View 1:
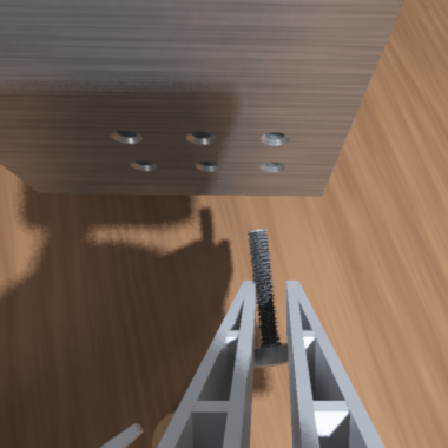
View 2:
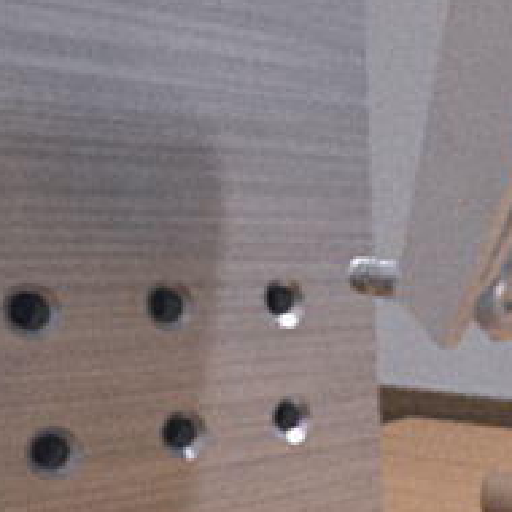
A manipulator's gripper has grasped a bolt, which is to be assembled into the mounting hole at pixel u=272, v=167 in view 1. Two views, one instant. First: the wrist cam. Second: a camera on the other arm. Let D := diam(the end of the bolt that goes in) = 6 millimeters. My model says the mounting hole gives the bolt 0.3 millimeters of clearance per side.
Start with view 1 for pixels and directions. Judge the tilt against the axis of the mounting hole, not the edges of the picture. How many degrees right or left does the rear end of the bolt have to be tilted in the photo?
7° left.

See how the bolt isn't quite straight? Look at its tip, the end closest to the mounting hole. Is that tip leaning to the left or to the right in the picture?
Left

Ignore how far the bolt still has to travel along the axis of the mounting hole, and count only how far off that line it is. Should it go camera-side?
No.

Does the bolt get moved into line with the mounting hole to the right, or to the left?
right

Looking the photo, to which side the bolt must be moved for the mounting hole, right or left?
Right

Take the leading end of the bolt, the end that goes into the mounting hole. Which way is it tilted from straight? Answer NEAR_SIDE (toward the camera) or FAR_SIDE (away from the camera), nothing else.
NEAR_SIDE
